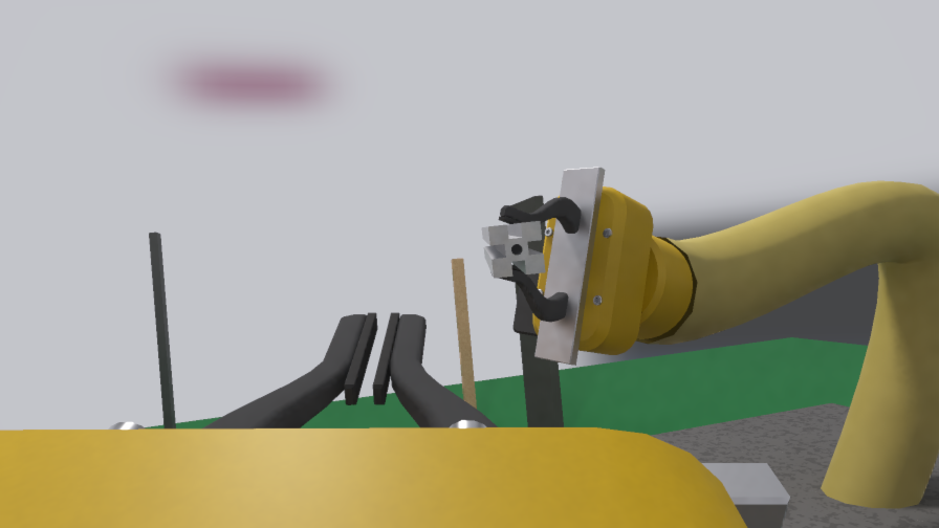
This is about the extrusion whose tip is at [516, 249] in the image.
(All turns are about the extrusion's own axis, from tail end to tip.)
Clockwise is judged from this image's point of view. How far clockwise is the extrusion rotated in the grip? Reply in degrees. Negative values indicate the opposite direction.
-16.0
